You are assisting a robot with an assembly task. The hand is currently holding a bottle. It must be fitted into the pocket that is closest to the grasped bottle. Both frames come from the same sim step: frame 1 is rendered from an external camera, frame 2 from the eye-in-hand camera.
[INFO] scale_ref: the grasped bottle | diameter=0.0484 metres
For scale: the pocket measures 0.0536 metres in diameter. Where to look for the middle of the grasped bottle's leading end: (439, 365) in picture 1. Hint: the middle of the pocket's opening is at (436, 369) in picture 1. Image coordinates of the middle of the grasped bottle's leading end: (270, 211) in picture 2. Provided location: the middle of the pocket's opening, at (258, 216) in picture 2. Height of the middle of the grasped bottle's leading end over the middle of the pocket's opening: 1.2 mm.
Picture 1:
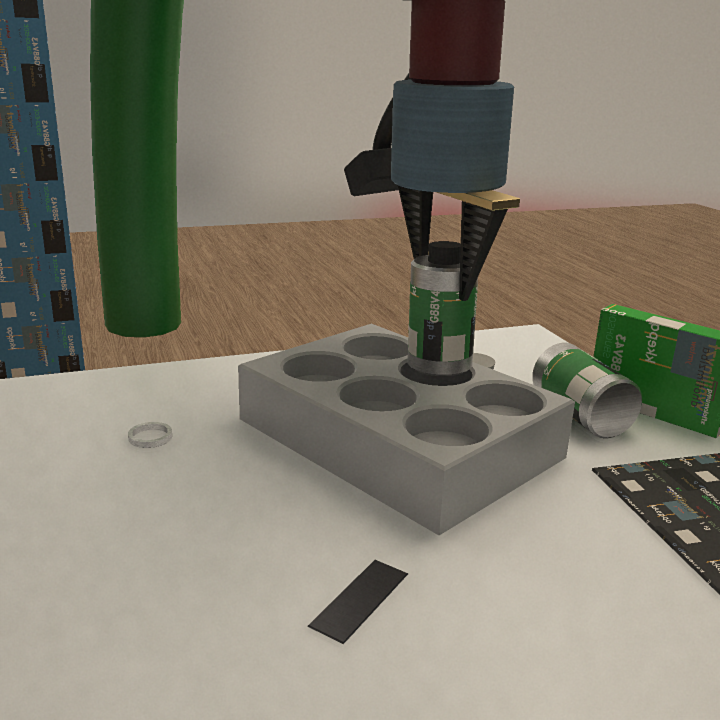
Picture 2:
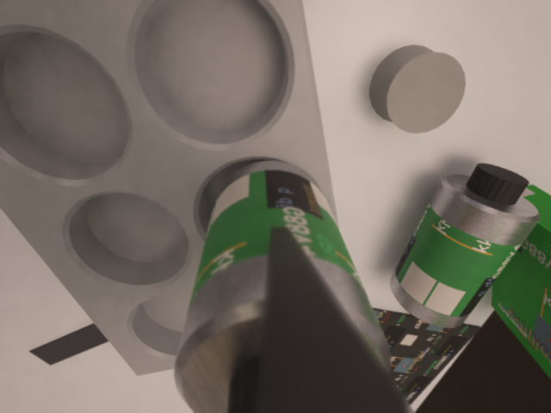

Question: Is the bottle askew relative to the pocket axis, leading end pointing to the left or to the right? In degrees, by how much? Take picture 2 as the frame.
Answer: 0°
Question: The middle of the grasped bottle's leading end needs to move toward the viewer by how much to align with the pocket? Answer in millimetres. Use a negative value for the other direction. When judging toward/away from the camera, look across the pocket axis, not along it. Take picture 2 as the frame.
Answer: -3.3
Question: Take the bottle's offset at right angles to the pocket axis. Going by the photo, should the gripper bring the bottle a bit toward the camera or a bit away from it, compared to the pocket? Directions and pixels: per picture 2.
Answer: A bit away from the camera, 3.3 mm.
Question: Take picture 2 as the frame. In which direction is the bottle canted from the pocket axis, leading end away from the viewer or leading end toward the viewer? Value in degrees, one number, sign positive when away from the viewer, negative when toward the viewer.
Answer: 3
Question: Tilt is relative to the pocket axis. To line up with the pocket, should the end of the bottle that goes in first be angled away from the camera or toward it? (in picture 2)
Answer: toward
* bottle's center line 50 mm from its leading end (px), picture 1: (442, 300)
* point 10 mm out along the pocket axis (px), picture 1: (437, 357)
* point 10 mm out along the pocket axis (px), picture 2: (258, 229)
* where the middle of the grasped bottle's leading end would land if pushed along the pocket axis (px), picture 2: (270, 209)
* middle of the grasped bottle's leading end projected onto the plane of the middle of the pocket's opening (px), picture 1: (439, 366)
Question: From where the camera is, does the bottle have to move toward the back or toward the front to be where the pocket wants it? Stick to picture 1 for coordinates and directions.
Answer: front
